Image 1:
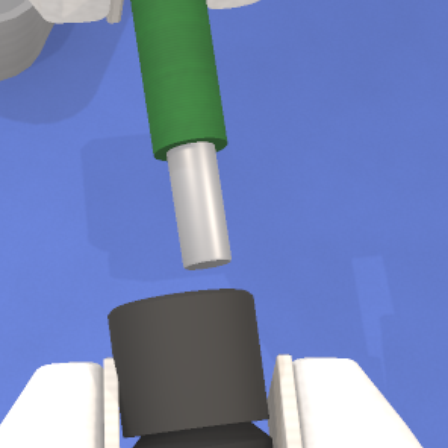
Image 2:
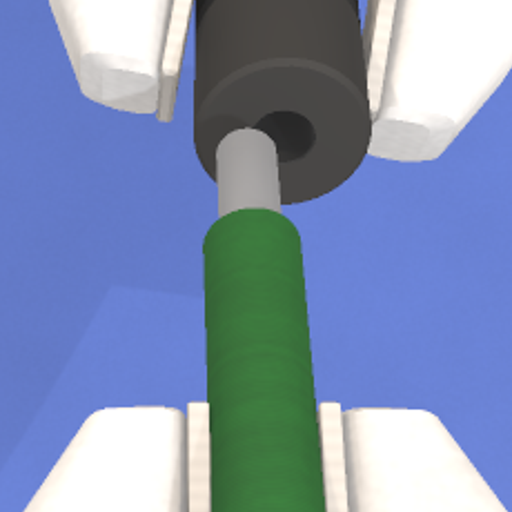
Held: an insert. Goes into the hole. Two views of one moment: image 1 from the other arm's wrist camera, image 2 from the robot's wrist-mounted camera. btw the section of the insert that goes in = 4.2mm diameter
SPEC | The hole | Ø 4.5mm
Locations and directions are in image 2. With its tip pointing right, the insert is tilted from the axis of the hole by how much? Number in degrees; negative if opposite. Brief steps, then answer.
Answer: Tip at (246, 152)
30 mm back along its center line: (265, 476)
If it were straight, that would be at (254, 477)
The difference has a component of 11.2 px right
At about 17.46 px/mm, that's 11.2 / 17.46 = 0.6 mm
Its rear end leans asin(0.6 / 30) = 1° that way, so its tip points left
=> -1
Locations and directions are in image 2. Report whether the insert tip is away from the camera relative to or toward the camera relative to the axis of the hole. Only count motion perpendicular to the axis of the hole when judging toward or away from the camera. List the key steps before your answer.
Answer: Image 2: tip at (246, 152), hole at (282, 138)
Image 1: tip at (207, 264), hole at (179, 302)
Let g be the gap along the axis, d the offset away from image 2's camera, and s the offset to the right in image 2
s ≈ -2.6 mm
In image 2 it looks 0.8 mm out along the axis: 0.6 g + 0.8 d + 0.02 s = 0.8
In image 1 it looks 2.8 mm out along the axis: 0.99 g - 0.13 d + 0.04 s = 2.8
Solving: g = 2.8 mm, d = -1.0 mm
=> toward
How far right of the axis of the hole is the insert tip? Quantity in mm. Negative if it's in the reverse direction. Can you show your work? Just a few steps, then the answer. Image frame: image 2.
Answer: Tip at (246, 152), hole at (282, 138)
Gap along the axis ≈ 2.8 mm
Pushed straight in, it lands at (245, 127)
Its miss has a component of 36.6 px left
Scale that way ≈ 14.1 px/mm
Offset = 36.6 / 14.1 = 2.6 mm
=> -2.6
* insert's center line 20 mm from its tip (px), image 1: (173, 34)
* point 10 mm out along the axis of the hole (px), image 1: (164, 187)
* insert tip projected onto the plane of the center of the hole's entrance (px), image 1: (212, 297)
